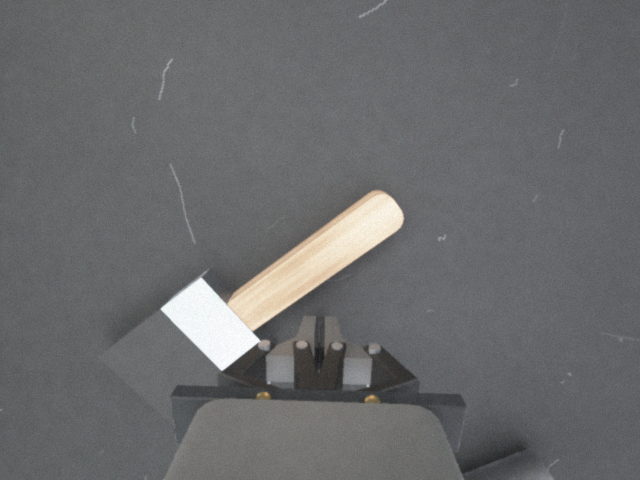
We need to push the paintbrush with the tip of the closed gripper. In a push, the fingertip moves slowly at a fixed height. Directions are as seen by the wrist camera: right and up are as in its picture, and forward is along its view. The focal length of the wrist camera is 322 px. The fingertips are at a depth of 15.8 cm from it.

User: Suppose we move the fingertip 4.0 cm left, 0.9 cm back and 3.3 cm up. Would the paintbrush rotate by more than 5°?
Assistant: Yes.

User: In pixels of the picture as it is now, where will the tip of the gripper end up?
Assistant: (234, 260)

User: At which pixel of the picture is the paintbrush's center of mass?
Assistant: (231, 319)

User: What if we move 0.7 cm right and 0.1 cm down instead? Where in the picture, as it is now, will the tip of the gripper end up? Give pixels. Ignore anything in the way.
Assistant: (333, 328)
